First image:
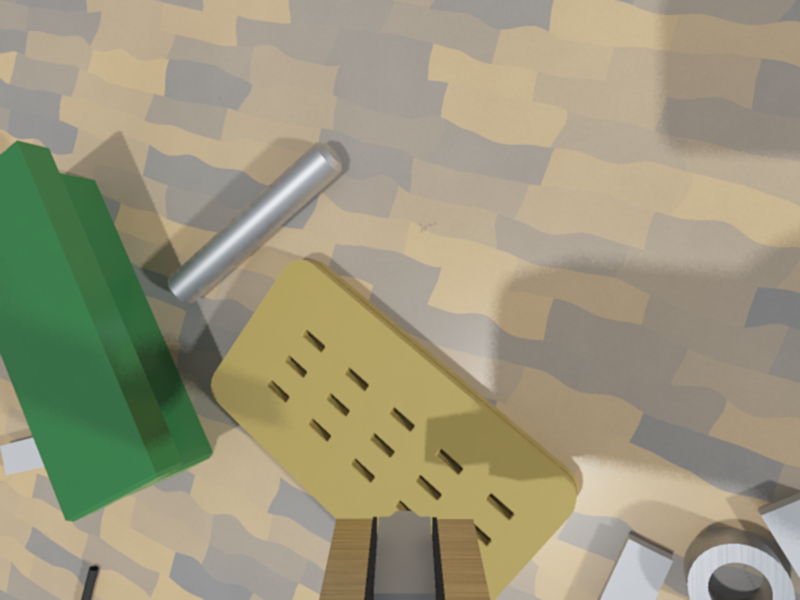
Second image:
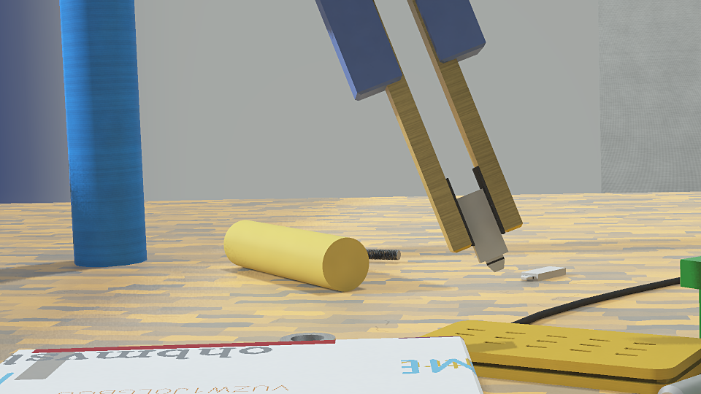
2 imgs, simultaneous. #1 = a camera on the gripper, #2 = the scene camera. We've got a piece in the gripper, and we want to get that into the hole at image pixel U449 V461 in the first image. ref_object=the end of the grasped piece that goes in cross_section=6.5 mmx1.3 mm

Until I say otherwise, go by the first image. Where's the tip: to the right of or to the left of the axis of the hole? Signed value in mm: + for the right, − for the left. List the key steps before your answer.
Tip at (404, 512), hole at (449, 461)
Gap along the axis ≈ 24.7 mm
Pushed straight in, it lands at (436, 477)
Its miss has a component of 12.5 px to the left
Scale that way ≈ 3.87 px/mm
Offset = 12.5 / 3.87 = 3.2 mm
Answer: -3.2
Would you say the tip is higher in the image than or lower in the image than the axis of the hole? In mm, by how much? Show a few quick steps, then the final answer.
Tip at (404, 512), hole at (449, 461)
Gap along the axis ≈ 24.7 mm
Pushed straight in, it lands at (436, 477)
Its miss has a component of 16.9 px toward the bottom of the picture
Scale that way ≈ 3.96 px/mm
Offset = 16.9 / 3.96 = 4.3 mm
Answer: 4.3 mm lower
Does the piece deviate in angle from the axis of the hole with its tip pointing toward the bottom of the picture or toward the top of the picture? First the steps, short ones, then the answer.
Tip at (404, 512)
20 mm back along its center line: (404, 569)
If it were straight, that would be at (368, 551)
The difference has a component of 15.9 px toward the bottom of the picture
At about 5.47 px/mm, that's 15.9 / 5.47 = 2.9 mm
Its tail end leans asin(2.9 / 20) = 8° that way, so its tip points toward the top of the picture
Answer: Up
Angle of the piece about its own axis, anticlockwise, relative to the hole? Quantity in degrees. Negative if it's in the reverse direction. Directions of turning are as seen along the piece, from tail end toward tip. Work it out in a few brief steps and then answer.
Across its tip, its midline runs from (396, 512) to (413, 512)
Matched to the hole, that would run from (398, 507) to (411, 516)
So it's rolled about 36° anticlockwise
Answer: 36
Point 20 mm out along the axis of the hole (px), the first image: (425, 487)
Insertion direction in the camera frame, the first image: [0.34, -0.02, 0.94]
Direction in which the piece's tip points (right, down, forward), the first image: [0.01, -0.17, 0.99]
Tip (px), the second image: (499, 270)
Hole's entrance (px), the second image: (494, 342)
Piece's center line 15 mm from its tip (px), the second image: (483, 230)
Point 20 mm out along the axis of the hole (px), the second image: (493, 286)
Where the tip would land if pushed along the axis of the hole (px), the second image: (500, 339)
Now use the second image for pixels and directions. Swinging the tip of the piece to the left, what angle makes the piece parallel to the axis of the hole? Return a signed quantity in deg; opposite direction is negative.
20
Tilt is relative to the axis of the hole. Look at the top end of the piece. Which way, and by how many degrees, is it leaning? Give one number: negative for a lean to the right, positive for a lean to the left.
+20°
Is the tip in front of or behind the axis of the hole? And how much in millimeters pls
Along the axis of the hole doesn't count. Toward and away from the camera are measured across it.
4.8 mm behind
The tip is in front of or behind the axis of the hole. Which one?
Behind
